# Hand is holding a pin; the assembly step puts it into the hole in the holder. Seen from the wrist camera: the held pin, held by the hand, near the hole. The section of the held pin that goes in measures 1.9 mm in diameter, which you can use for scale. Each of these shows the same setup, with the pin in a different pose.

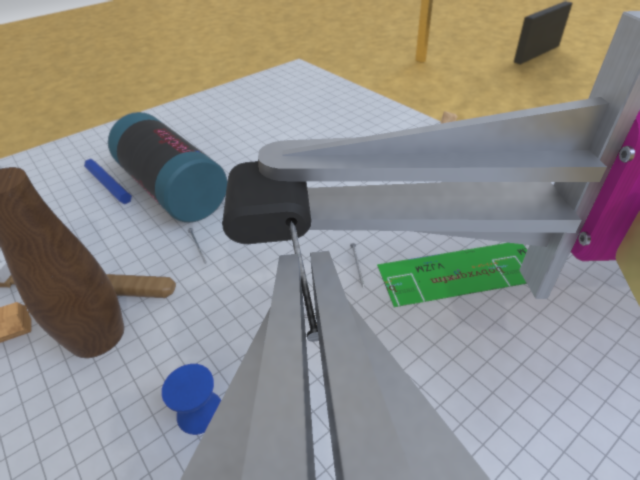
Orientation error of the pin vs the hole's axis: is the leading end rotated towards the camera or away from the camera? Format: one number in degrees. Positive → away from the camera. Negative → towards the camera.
-5.7
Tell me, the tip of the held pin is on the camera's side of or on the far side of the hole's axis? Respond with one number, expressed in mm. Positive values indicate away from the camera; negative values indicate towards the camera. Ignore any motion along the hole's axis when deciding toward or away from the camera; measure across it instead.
-1
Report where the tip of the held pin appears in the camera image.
(291, 221)

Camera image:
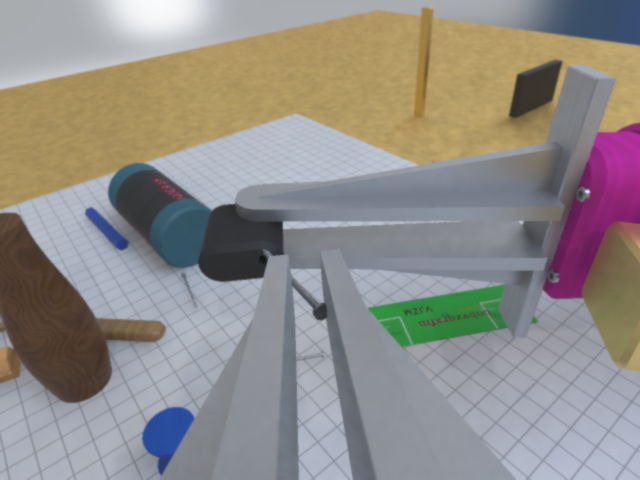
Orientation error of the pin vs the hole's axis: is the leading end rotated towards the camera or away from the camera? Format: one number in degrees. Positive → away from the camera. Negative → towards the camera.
+12.6
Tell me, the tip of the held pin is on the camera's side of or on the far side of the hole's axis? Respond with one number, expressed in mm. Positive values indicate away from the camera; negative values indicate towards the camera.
-6
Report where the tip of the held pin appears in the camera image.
(262, 249)

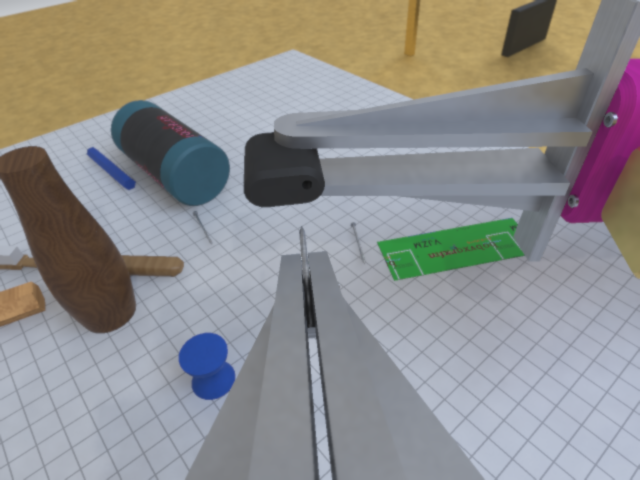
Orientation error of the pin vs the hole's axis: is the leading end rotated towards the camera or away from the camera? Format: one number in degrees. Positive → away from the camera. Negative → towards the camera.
+0.6
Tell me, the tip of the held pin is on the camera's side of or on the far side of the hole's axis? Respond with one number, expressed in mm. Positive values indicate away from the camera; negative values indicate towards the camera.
+2
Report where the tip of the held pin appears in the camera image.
(301, 226)

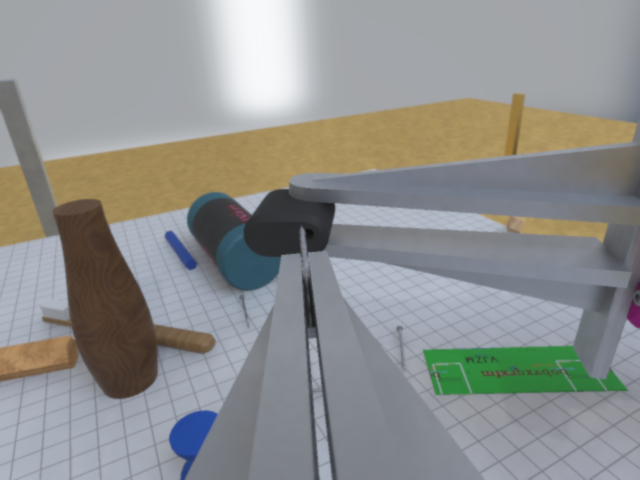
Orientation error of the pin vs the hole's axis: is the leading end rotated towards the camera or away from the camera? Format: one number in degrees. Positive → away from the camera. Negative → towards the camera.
-11.5
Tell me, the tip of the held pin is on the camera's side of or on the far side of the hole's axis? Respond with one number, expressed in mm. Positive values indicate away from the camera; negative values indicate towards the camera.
-2
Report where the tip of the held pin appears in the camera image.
(301, 226)

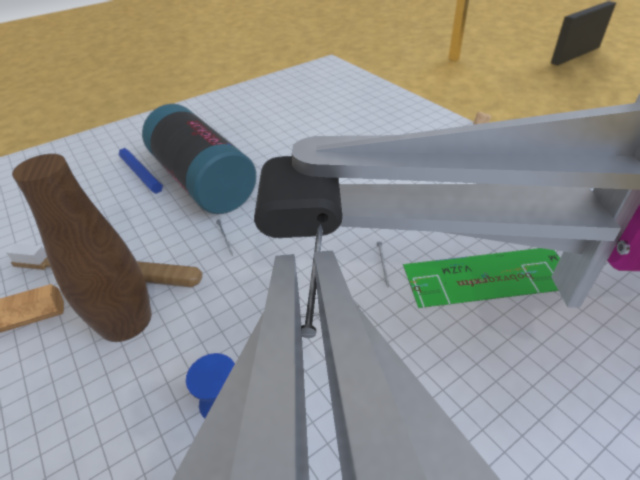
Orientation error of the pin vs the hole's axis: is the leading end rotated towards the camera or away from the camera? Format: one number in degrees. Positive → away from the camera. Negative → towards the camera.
-0.4
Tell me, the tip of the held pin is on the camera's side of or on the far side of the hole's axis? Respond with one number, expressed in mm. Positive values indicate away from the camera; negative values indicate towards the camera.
+1
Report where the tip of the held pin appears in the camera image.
(320, 224)
